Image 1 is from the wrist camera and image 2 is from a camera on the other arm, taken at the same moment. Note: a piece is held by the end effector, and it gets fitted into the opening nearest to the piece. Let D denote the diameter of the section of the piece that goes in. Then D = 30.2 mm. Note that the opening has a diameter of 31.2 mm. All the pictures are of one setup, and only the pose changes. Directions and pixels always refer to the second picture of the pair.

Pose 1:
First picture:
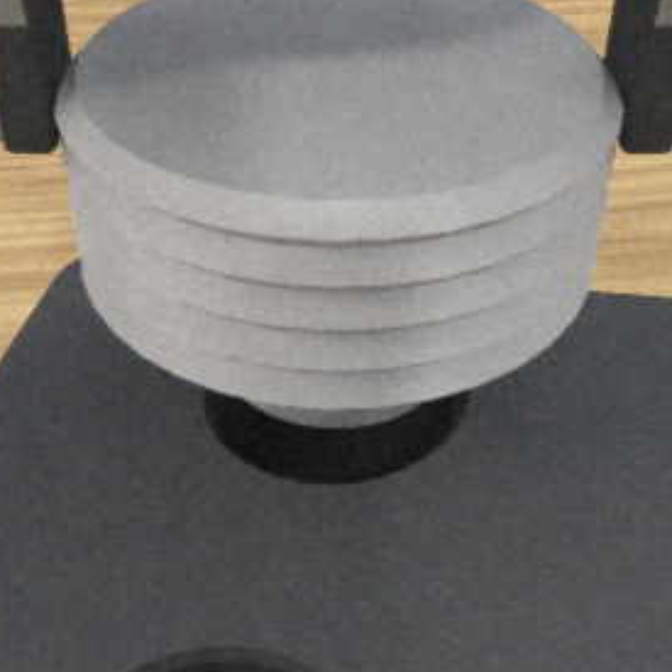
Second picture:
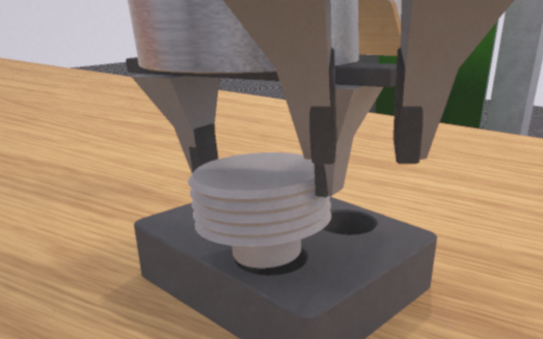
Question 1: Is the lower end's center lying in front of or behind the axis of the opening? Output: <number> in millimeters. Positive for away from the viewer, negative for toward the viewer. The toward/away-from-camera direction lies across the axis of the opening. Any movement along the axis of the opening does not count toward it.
-2.5
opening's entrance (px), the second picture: [271, 256]
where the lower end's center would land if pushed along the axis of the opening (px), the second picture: [267, 259]

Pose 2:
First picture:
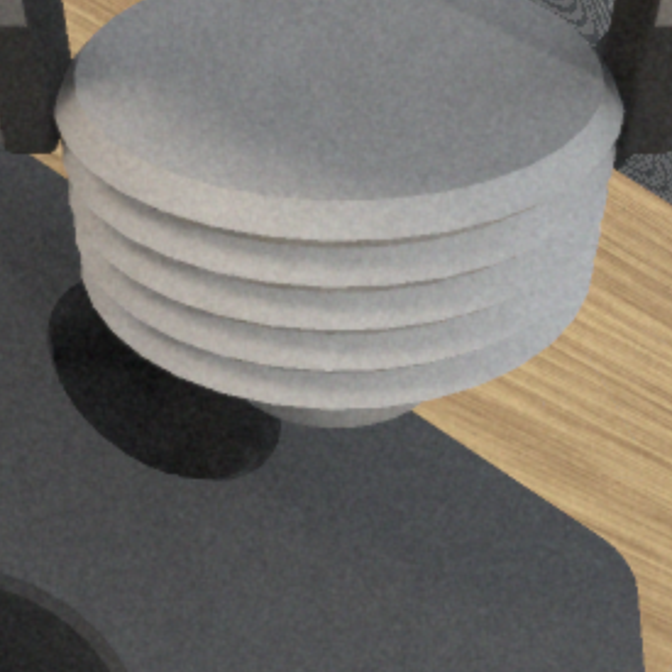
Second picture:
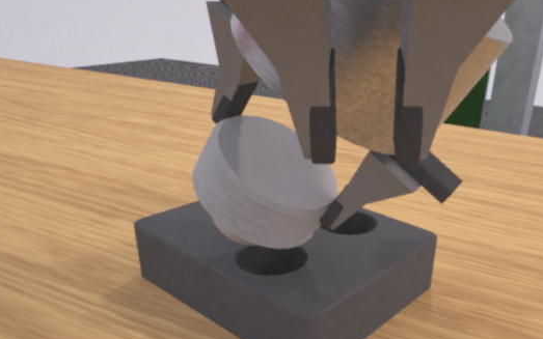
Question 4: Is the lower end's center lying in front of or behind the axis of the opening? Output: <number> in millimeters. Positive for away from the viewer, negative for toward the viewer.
8.7
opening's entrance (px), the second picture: [271, 256]
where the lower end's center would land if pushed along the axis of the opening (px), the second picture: [244, 249]

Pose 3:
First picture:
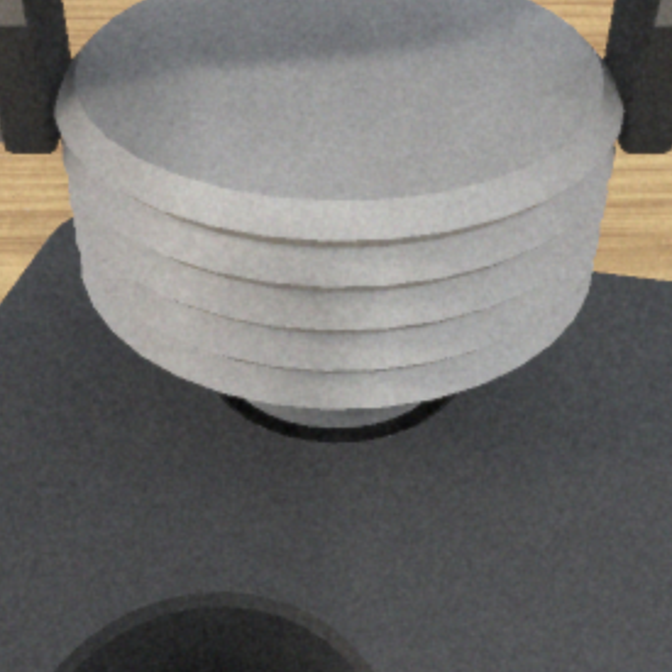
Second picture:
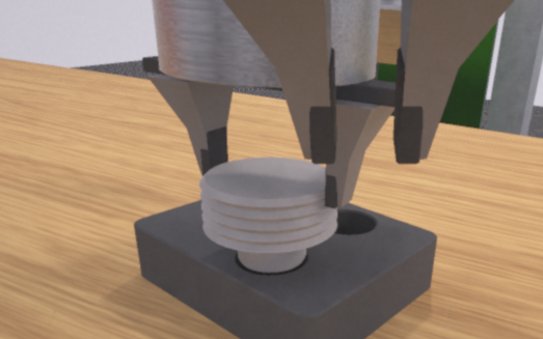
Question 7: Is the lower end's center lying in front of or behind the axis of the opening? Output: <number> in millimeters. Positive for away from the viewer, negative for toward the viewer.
-0.1
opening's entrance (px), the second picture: [271, 256]
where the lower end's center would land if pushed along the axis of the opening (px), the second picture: [272, 256]

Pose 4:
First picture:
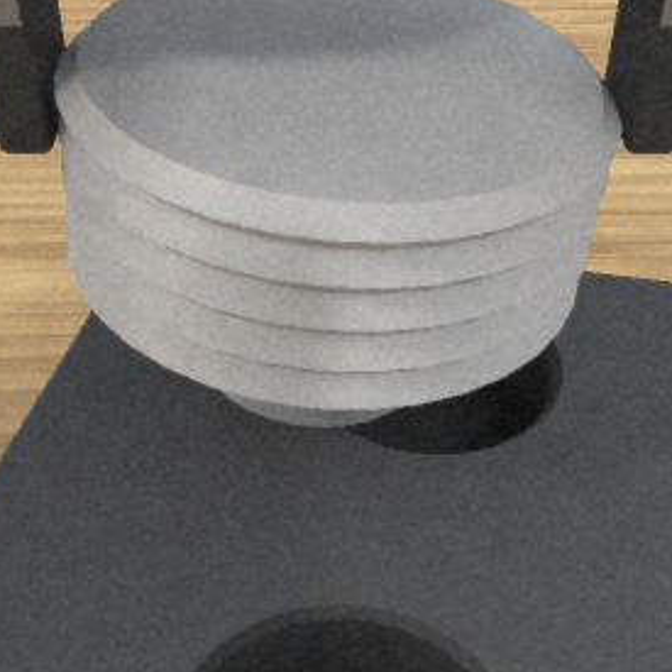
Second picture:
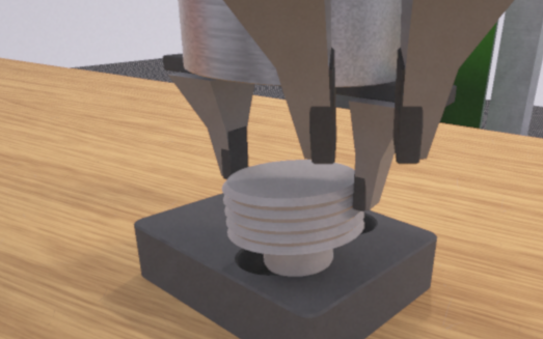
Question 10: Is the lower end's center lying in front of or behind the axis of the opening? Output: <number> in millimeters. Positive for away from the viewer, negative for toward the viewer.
-8.0
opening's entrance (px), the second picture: [271, 256]
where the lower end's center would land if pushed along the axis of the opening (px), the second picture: [299, 265]
